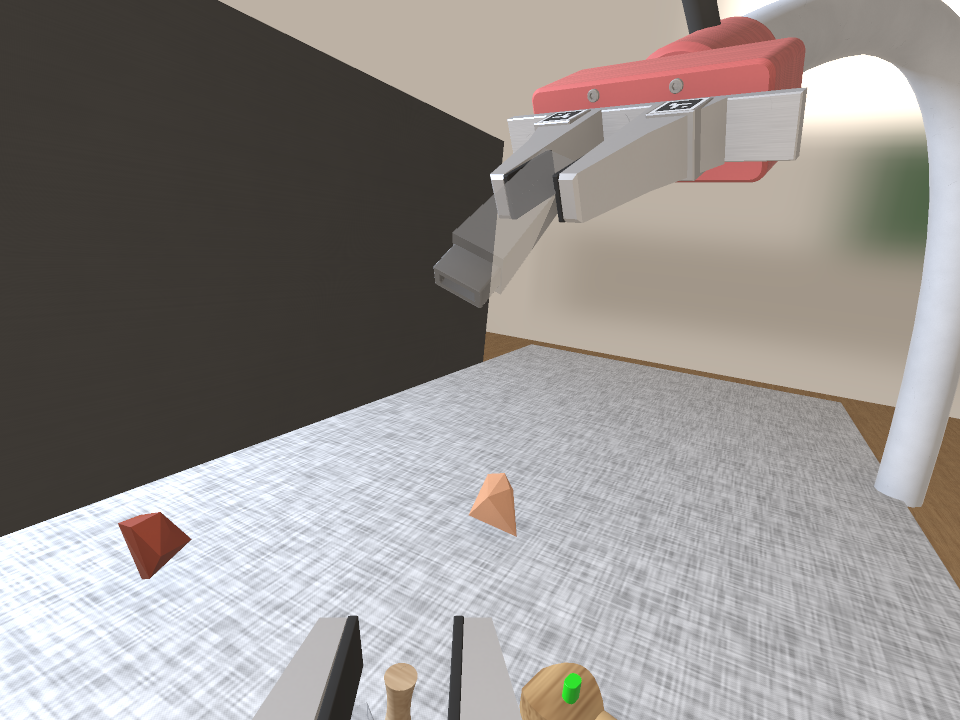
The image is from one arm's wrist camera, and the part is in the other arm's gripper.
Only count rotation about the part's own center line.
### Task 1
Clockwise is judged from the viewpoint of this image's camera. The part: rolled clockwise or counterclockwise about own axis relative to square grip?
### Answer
Clockwise
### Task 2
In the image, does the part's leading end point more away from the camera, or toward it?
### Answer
Toward
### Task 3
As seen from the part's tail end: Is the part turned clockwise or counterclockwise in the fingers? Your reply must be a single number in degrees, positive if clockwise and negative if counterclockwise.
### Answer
-26
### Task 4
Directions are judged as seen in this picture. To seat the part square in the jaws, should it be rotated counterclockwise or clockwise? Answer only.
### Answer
Counterclockwise
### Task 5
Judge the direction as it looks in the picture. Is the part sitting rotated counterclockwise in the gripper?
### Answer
No
